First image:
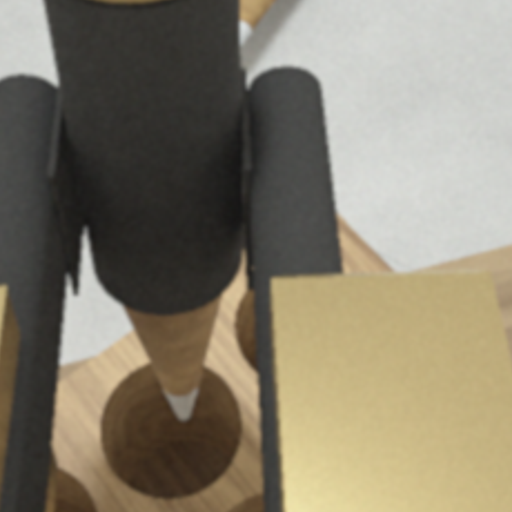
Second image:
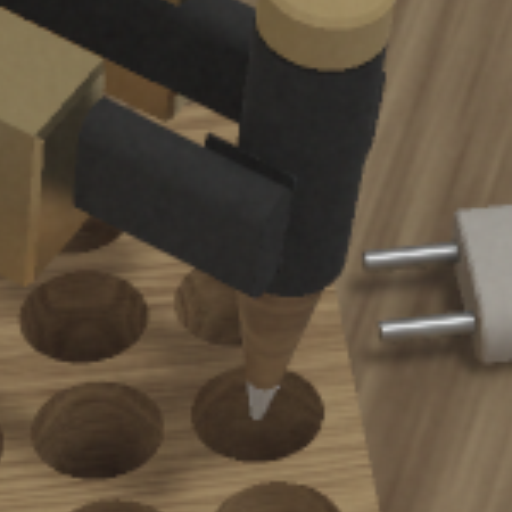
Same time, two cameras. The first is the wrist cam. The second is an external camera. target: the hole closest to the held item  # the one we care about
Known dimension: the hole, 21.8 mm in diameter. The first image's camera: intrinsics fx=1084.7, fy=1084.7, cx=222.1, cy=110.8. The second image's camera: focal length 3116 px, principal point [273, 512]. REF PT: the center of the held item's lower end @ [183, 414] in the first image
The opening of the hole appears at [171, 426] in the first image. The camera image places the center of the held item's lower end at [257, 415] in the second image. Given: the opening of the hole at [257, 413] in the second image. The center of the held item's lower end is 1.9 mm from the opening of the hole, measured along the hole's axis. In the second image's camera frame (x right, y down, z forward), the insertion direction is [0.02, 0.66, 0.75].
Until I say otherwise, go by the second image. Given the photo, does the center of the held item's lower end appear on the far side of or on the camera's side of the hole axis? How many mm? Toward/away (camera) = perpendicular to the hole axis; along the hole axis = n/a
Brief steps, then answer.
The second image: leading end at [257, 415], hole at [257, 413]
The first image: leading end at [183, 414], hole at [171, 426]
Let g be the gap along the axis, d the offset away from the second image's camera, and s the offset to the right in the second image
s ≈ -0.1 mm
In the second image it looks -0.4 mm out along the axis: 0.68 g + 0.73 d = -0.4
In the first image it looks 2.3 mm across the axis (right is positive): -0.95 d - 0.32 s = 2.3
Solving: g = 2.0 mm, d = -2.4 mm
Final answer: Camera's side, 2.4 mm

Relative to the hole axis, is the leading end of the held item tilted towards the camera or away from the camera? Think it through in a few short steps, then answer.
Leading end at [257, 415]
50 mm back along its center line: [291, 210]
If it were straight, that would be at [249, 188]
The difference has a component of 20.7 px towards the camera
At about 4.57 px/mm, that's 20.7 / 4.57 = 4.5 mm
Its rear end leans asin(4.5 / 50) = 5° that way, so its leading end points away from the camera
Final answer: Away

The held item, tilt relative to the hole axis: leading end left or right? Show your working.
Leading end at [257, 415]
50 mm back along its center line: [291, 210]
If it were straight, that would be at [249, 188]
The difference has a component of 40.8 px right
At about 6.67 px/mm, that's 40.8 / 6.67 = 6.1 mm
Its rear end leans asin(6.1 / 50) = 7° that way, so its leading end points left
Final answer: Left
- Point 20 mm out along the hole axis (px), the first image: [160, 377]
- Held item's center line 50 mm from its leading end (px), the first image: [163, 206]
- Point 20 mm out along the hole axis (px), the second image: [254, 326]
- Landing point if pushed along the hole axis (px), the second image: [257, 423]
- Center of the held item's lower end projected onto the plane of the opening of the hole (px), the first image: [184, 418]

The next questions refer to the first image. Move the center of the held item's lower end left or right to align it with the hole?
Left

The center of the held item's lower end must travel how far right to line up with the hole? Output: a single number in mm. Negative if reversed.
-2.2
